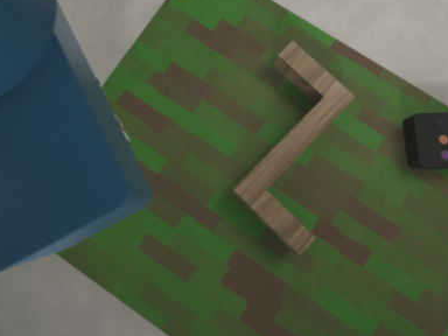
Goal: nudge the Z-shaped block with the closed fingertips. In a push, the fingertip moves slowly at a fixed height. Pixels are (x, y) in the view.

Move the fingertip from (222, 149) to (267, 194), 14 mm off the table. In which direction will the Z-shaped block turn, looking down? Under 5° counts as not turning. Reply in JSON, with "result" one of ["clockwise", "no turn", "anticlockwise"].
{"result": "anticlockwise"}
